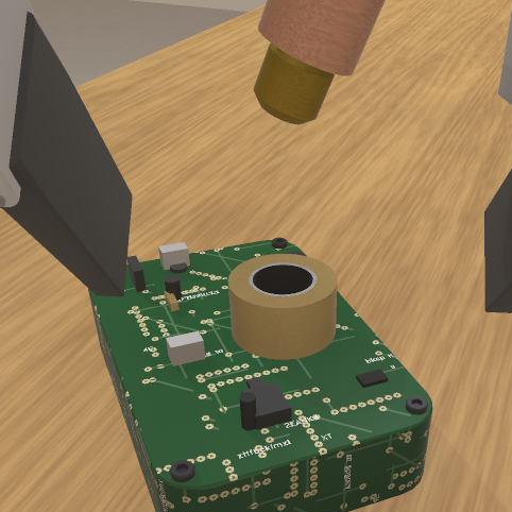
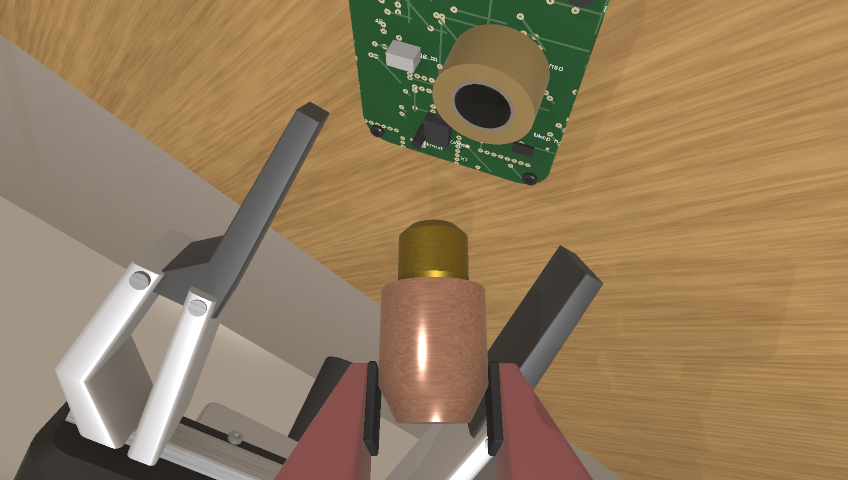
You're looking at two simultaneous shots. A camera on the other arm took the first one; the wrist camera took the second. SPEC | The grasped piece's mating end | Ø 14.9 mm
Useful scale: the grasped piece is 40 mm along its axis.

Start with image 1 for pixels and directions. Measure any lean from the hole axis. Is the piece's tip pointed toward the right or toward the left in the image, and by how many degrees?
Toward the left, 23°
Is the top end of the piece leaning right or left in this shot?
Right.
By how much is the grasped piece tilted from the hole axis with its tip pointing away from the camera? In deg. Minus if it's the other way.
2
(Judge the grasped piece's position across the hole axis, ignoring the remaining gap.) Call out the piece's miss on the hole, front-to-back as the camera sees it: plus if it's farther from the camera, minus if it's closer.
+3 mm
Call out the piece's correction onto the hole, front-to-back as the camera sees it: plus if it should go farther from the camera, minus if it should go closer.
-3 mm
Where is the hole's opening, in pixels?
(282, 279)
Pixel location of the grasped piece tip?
(281, 112)
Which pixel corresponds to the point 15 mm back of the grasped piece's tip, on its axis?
(308, 44)
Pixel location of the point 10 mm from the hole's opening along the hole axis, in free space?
(282, 243)
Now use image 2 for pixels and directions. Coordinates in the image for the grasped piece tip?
(433, 228)
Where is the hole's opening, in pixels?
(482, 107)
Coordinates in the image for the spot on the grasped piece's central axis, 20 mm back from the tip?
(433, 319)
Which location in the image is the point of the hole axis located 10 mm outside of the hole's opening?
(469, 135)
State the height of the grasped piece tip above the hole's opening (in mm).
40
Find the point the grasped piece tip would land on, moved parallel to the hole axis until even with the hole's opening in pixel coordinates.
(489, 100)
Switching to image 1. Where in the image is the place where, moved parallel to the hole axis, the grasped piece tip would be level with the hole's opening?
(284, 273)
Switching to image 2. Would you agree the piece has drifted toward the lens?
Yes
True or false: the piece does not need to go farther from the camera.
False
